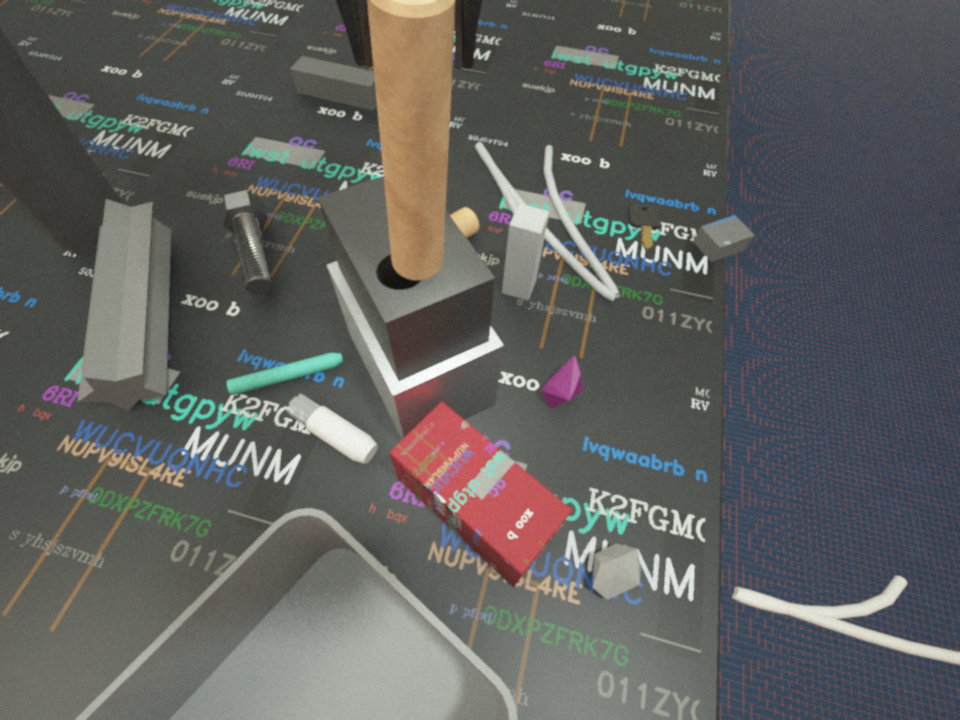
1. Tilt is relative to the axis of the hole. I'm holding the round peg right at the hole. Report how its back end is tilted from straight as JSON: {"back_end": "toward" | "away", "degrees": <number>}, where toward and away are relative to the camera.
{"back_end": "toward", "degrees": 4}
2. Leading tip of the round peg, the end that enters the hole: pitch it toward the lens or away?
Toward the lens
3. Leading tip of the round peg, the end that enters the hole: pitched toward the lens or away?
Away
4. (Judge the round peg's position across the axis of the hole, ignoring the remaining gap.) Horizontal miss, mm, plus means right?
6.6 mm
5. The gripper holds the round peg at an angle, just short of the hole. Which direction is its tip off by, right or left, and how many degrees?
Left, 3 degrees
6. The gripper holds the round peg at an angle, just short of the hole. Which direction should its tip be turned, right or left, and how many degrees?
Right, 3 degrees
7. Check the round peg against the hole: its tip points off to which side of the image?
Left
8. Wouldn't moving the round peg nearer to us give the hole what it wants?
No
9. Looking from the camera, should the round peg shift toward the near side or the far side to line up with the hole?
Far side
